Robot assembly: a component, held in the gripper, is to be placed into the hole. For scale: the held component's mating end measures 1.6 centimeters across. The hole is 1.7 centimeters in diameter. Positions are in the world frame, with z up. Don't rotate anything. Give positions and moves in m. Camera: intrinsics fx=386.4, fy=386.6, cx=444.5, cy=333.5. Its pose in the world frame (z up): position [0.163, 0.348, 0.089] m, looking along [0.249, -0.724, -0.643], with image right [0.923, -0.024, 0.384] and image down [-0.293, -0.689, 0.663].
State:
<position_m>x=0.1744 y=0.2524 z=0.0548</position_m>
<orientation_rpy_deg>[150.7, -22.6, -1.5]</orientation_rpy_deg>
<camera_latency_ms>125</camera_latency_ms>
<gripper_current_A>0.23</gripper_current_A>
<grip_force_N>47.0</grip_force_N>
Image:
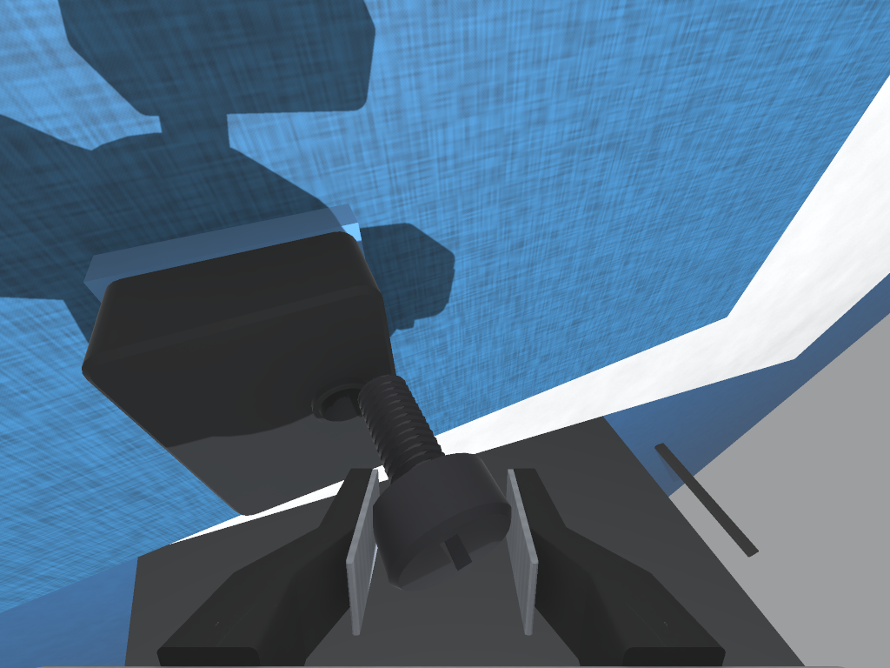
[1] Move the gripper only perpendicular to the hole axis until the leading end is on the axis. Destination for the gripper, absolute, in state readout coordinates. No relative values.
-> x=0.1626 y=0.2418 z=0.0548

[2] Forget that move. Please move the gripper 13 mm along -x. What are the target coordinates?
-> x=0.1614 y=0.2524 z=0.0548
